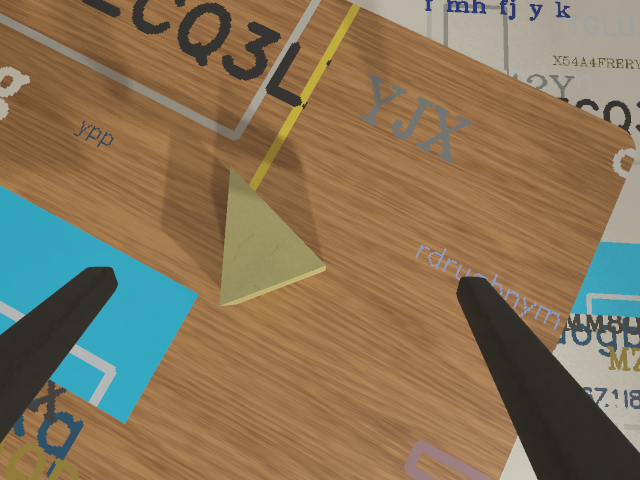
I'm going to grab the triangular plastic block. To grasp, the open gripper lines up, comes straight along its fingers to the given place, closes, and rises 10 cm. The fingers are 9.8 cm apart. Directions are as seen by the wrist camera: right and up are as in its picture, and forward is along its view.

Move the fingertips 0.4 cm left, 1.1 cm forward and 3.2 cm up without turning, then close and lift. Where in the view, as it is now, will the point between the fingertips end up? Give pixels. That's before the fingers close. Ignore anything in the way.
(278, 176)

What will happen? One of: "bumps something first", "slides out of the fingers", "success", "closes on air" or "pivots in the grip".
closes on air
